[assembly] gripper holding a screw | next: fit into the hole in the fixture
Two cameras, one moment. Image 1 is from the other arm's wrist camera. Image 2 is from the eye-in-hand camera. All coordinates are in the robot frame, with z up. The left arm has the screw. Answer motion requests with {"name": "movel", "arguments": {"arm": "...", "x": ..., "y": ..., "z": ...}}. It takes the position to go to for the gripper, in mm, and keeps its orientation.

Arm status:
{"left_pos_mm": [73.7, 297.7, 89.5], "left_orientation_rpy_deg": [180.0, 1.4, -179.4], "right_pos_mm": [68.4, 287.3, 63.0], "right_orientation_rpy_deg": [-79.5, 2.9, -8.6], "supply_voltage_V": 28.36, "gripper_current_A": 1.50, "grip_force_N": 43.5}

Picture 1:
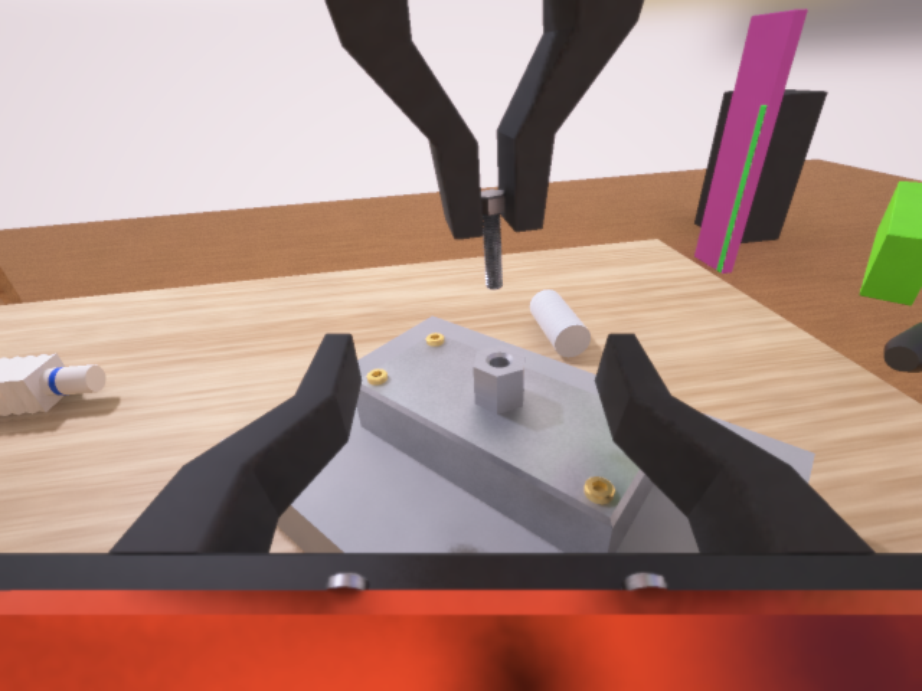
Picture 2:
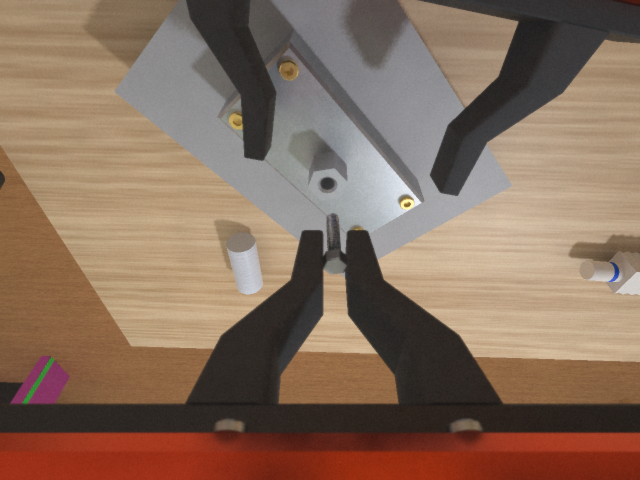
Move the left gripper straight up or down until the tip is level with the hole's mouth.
{"name": "movel", "arguments": {"arm": "left", "x": 73.7, "y": 297.7, "z": 67.4}}
